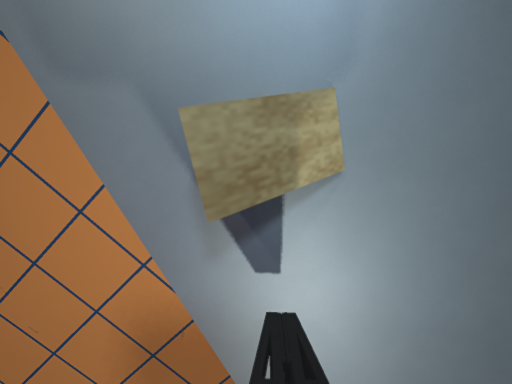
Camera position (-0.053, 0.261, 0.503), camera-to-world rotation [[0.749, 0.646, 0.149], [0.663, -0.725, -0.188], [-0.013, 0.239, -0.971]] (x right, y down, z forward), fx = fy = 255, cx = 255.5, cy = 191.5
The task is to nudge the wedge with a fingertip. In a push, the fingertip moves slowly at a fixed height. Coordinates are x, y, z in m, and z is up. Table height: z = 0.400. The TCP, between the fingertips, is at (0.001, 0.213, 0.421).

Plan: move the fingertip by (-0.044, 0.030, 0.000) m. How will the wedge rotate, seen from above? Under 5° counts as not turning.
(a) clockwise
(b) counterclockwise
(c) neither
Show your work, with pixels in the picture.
The push goes from (280, 323) to (244, 192).
In the picture, it goes mostly up.
The center of mass is at (258, 148).
The push's line passes left of the center of mass.
Pushing up, left of the center of mass, turns it clockwise.
Answer: a
